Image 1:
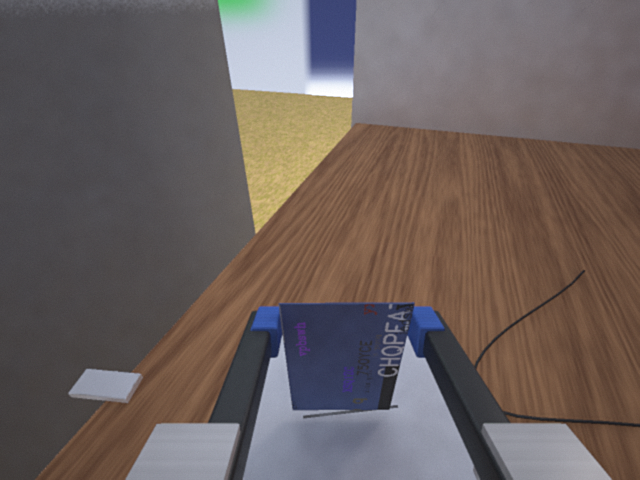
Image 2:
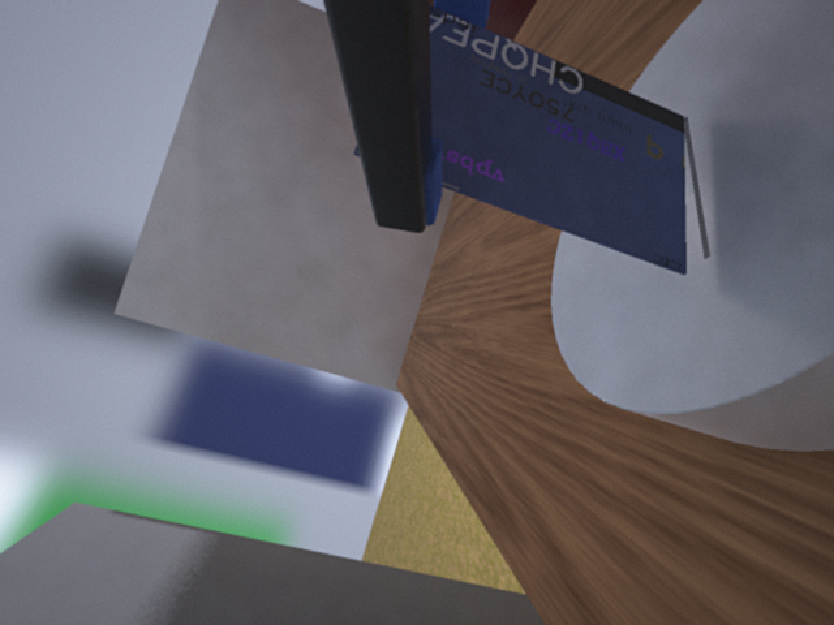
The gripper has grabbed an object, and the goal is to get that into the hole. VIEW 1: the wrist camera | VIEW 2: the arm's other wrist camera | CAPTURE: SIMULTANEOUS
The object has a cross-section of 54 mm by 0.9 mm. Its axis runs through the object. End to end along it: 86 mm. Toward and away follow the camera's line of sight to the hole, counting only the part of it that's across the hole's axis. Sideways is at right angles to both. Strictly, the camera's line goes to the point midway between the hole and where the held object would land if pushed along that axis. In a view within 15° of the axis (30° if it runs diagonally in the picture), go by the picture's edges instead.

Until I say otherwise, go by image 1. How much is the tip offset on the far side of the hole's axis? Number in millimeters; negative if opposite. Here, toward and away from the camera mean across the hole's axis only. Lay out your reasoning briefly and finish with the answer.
Image 1: tip at (340, 409), hole at (351, 411)
Image 2: tip at (684, 189), hole at (695, 180)
Let g be the gap along the axis, d the offset away from image 1's camera, and s the offset to the right in image 1
s ≈ -5.8 mm
In image 1 it looks 0.2 mm out along the axis: 0.44 g + 0.9 d + 0.03 s = 0.2
In image 2 it looks 0.9 mm out along the axis: 0.83 g + 0.4 d + 0.38 s = 0.9
Solving: g = 4.6 mm, d = -1.8 mm
Final answer: -1.8

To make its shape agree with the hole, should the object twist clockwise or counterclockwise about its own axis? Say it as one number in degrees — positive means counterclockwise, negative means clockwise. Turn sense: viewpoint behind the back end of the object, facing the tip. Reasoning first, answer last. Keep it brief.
Across its tip, its midline runs from (295, 409) to (386, 409)
Matched to the hole, that would run from (294, 414) to (385, 404)
So it's rolled about 6° clockwise
Final answer: 6

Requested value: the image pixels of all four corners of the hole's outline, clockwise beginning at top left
(304, 415), (396, 404), (397, 407), (304, 418)

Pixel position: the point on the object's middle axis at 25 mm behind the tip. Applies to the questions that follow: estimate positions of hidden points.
(342, 385)

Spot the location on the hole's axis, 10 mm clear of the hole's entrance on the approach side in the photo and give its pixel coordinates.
(351, 402)

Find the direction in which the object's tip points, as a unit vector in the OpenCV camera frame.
[0.01, 0.80, 0.60]

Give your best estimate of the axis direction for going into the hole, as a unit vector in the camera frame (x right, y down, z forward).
[0.01, 0.80, 0.60]

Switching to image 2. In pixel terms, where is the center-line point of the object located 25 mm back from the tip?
(605, 157)

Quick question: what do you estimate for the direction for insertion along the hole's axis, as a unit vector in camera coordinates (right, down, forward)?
[0.94, 0.29, 0.16]

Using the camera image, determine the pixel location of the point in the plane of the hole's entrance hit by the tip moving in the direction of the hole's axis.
(698, 195)

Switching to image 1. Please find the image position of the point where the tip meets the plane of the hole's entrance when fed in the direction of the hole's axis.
(340, 413)

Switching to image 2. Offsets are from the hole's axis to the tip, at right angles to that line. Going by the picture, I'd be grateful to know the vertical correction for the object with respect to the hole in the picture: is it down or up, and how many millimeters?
Up, 3.0 mm

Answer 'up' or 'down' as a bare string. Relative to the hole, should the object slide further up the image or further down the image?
up
